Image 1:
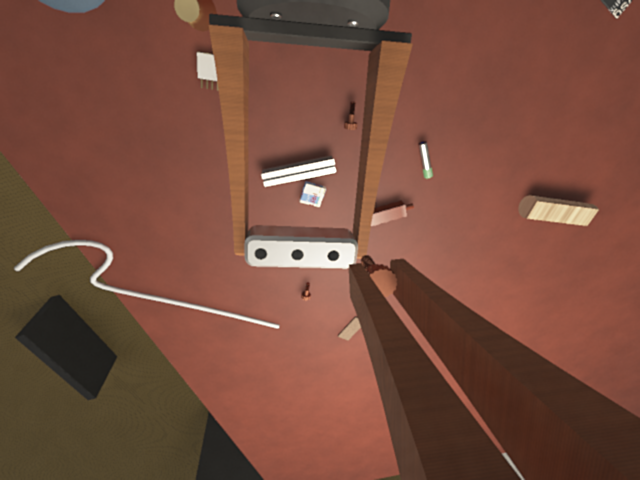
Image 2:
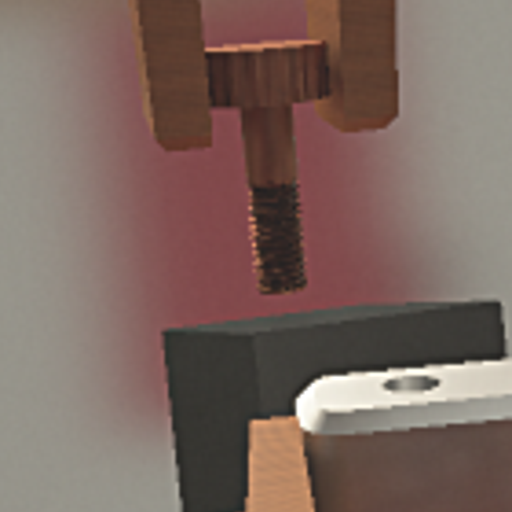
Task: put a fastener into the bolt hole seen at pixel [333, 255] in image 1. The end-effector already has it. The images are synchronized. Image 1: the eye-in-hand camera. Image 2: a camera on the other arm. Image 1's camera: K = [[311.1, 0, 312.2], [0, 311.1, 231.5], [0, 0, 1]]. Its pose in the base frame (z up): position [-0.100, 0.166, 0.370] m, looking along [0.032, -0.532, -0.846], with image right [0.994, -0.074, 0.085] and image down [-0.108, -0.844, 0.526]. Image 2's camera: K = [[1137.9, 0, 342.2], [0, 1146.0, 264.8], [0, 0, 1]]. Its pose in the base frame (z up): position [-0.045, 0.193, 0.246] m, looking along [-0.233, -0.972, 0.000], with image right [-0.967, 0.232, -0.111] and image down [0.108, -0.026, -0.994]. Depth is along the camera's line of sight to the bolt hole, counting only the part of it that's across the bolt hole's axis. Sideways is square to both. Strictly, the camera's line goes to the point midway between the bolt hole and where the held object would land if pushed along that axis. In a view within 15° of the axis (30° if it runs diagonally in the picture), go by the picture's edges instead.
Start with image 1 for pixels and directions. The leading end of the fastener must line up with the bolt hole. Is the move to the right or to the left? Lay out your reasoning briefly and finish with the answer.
Tip at [366, 259], bolt hole at [333, 255]
Gap along the axis ≈ 14.0 mm
Pushed straight in, it lands at [360, 248]
Its miss has a component of 27.5 px to the right
Scale that way ≈ 1.79 px/mm
Offset = 27.5 / 1.79 = 15.4 mm
Answer: Left

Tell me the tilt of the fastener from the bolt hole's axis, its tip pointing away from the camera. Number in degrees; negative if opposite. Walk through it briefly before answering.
If it were straight, the fastener would be seen about 30° from end-on
It's seen about 27° from end-on
Its rear end leans 30 - 27 = 3° nearer to the camera, so its tip points further from the camera
Answer: 3
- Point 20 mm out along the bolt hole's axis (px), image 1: [338, 273]
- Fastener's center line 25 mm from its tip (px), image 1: [380, 282]
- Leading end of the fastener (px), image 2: [282, 288]
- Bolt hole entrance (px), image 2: [411, 384]
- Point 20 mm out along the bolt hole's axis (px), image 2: [401, 219]
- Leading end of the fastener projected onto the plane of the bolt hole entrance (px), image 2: [292, 407]
